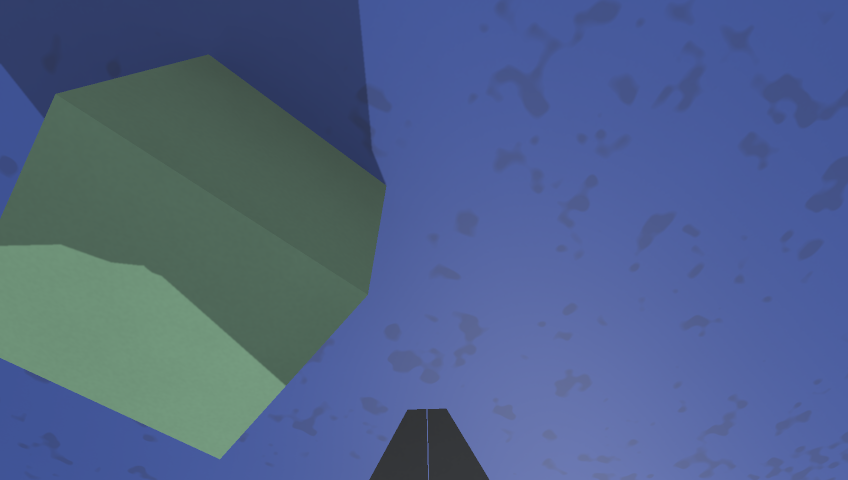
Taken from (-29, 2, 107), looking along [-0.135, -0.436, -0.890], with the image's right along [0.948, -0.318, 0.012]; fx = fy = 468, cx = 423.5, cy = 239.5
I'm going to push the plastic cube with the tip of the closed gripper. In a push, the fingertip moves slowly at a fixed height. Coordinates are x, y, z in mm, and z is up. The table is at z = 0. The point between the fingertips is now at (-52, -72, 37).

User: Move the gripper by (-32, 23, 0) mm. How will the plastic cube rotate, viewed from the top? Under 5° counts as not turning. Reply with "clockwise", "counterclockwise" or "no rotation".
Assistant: clockwise

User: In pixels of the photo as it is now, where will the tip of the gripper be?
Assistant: (233, 378)

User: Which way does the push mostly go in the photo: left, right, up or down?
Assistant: left

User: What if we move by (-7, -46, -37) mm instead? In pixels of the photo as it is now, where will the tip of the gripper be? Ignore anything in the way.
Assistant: (449, 428)

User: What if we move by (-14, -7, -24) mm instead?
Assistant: (385, 378)
